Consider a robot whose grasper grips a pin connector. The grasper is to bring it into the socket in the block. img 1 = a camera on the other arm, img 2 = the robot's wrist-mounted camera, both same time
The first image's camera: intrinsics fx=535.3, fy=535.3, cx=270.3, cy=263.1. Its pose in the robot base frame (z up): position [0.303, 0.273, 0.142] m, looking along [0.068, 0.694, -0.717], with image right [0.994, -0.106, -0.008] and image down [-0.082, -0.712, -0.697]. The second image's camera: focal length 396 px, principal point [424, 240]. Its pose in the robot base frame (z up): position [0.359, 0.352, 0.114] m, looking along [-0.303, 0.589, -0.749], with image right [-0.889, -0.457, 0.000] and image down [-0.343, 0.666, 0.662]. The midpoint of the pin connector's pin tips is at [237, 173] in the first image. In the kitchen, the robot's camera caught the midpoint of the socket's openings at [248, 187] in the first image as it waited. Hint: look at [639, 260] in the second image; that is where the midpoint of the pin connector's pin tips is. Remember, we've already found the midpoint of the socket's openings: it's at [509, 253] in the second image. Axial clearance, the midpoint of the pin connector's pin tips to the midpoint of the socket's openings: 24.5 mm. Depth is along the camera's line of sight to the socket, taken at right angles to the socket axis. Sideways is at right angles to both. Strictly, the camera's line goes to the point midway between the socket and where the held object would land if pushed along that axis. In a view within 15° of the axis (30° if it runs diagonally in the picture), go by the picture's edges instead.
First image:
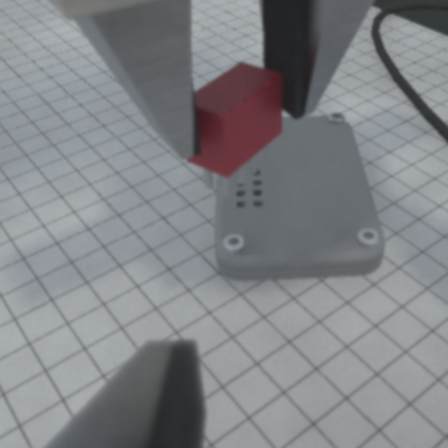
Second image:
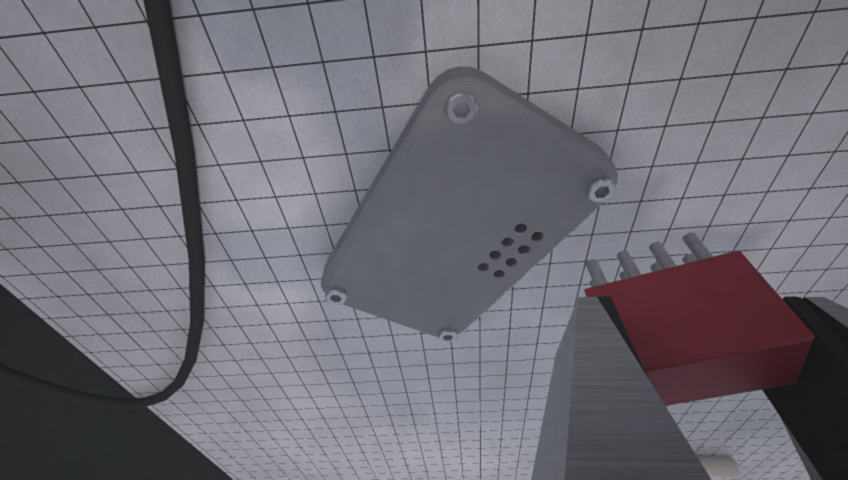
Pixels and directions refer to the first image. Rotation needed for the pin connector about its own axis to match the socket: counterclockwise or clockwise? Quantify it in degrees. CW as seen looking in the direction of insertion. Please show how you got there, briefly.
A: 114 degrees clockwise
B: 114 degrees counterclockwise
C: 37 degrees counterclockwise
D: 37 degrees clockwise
Across its leading end, its midline runs from [226, 168] to [249, 177]
Matched to the socket, that would run from [223, 173] to [252, 172]
So it's rolled about 37° clockwise
=> C
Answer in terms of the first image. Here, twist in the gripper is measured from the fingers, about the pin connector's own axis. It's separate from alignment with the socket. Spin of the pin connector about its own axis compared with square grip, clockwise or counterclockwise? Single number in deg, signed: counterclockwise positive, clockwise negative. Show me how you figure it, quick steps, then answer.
Across its leading end, its midline runs from [226, 168] to [249, 177]
Square in the fingers, that would run from [230, 166] to [245, 180]
So it's rolled about 23° counterclockwise
=> 23
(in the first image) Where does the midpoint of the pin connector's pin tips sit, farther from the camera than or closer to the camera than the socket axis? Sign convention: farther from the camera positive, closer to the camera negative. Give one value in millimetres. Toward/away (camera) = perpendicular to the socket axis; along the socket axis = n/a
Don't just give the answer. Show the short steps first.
The first image: leading end at [237, 173], socket at [248, 187]
The second image: leading end at [639, 260], socket at [509, 253]
Let g be the gap along the axis, d the offset away from the first image's camera, and s the offset to the right in the first image
s ≈ -2.7 mm
In the first image it looks 3.5 mm out along the axis: 0.79 g + 0.61 d + 0.01 s = 3.5
In the second image it looks 20.8 mm across the axis (right is positive): -0.73 d - 0.68 s = 20.8
Solving: g = 24.5 mm, d = -26.0 mm
=> -26.0
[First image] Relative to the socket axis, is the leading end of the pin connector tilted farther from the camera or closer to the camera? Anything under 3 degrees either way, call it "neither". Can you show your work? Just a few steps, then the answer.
If it were straight, the pin connector would be seen about 54° from end-on
It's seen about 54° from end-on
Its back end leans 54 - 54 = 0°
=> neither
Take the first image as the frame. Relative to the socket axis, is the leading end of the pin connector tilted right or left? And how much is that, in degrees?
0 degrees
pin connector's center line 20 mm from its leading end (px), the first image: [233, 95]
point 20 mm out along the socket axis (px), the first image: [246, 129]
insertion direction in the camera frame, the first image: [0.01, 0.70, 0.72]
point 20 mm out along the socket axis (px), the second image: [524, 317]
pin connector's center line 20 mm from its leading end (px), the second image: [701, 366]
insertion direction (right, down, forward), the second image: [0.00, -0.66, 0.75]
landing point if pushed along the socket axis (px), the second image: [593, 181]
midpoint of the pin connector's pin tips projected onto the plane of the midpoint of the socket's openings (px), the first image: [242, 247]
